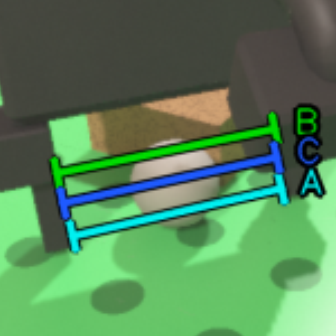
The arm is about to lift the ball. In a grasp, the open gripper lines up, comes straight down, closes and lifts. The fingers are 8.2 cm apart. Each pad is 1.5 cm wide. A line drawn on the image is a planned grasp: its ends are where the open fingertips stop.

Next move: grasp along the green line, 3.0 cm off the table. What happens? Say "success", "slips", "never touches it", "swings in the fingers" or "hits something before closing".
slips
